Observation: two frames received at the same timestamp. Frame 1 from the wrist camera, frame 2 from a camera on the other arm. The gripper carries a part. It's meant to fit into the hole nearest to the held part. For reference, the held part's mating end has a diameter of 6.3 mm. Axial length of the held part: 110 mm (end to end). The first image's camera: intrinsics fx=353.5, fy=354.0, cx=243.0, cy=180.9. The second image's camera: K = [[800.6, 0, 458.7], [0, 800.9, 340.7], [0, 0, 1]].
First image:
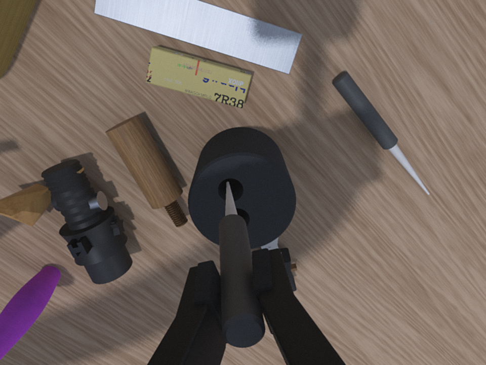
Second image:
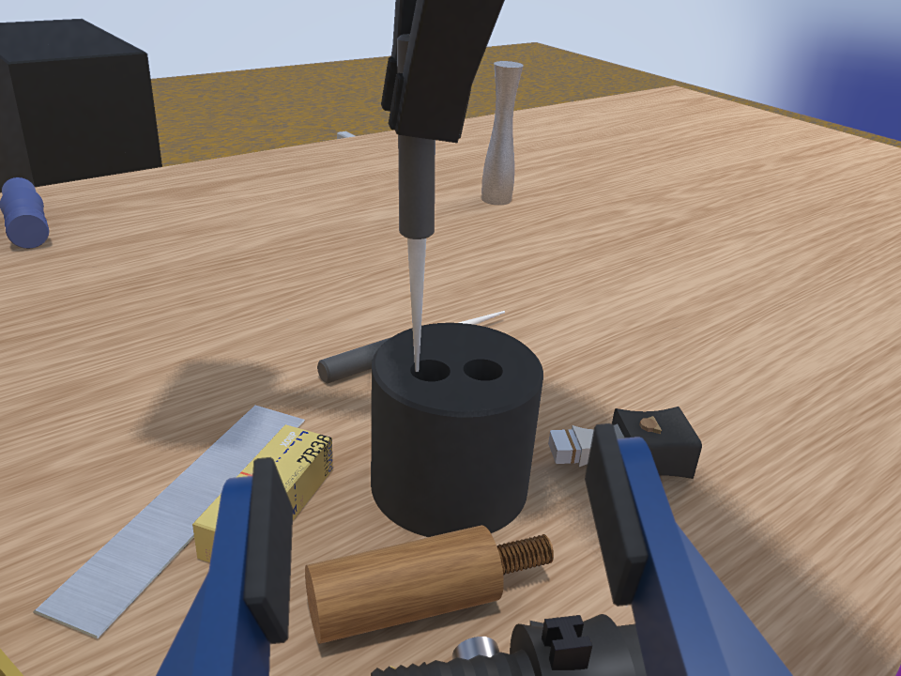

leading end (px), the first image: (227, 182)
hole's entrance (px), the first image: (230, 190)
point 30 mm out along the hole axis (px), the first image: (229, 216)
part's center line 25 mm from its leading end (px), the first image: (229, 201)
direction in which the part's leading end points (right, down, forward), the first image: [-0.08, -0.35, 0.93]
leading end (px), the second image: (416, 370)
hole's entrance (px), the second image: (430, 370)
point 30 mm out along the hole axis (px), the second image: (434, 294)
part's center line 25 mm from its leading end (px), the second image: (416, 305)
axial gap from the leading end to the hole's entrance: 0.3 mm
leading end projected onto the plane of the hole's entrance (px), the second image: (416, 371)
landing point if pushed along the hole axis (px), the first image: (227, 182)
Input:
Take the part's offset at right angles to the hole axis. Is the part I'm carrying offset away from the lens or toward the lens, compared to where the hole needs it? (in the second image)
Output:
It's offset toward the lens.
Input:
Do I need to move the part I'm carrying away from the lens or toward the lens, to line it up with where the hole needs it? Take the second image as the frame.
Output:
I need to move it away from the lens.
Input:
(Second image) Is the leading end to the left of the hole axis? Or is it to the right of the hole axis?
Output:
left
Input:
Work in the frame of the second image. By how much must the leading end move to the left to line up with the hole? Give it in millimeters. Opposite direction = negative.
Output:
-4.7
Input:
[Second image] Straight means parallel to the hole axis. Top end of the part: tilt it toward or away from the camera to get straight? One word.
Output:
toward
